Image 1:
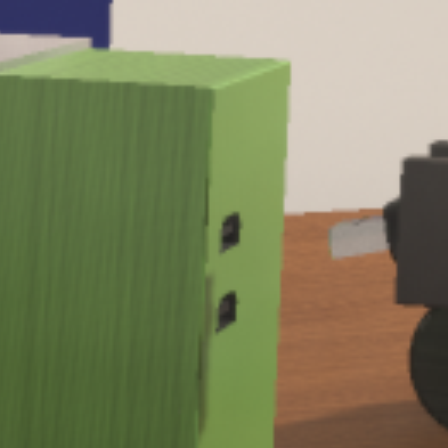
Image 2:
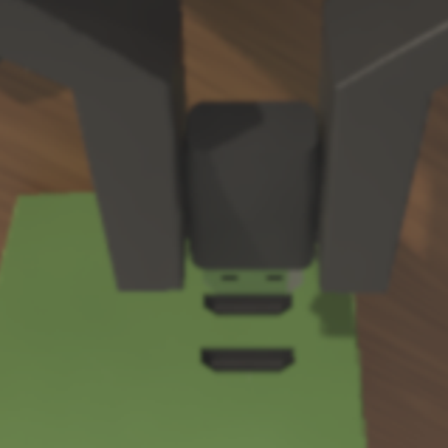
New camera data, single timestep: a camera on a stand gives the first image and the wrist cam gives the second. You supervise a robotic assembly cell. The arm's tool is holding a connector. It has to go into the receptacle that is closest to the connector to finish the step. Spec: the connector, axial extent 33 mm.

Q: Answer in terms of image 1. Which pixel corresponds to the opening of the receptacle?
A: [230, 231]
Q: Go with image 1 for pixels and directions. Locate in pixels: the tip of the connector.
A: [336, 239]
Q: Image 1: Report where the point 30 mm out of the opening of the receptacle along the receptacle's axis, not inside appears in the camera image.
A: [425, 245]
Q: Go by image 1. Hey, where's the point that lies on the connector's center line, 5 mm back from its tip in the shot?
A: [369, 234]
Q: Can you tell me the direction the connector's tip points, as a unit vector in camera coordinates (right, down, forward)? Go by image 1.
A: [-0.92, 0.17, 0.35]
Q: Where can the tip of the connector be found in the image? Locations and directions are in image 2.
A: [252, 281]
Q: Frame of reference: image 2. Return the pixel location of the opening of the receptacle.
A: [247, 359]
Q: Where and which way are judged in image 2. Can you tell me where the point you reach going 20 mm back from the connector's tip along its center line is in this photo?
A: [252, 194]
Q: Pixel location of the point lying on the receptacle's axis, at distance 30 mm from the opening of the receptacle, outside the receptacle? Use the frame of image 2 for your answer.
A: [247, 208]
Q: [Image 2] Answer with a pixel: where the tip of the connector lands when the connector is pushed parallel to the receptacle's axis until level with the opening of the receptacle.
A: [252, 360]
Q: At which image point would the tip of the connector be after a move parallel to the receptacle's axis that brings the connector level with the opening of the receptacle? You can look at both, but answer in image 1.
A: [229, 231]
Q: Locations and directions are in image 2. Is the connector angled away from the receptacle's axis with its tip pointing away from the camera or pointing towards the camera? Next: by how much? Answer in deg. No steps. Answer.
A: 14° away
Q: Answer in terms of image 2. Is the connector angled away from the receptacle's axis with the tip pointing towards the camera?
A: No
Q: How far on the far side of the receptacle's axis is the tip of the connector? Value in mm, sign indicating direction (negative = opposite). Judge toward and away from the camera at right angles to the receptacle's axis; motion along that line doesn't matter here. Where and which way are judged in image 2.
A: -0.1
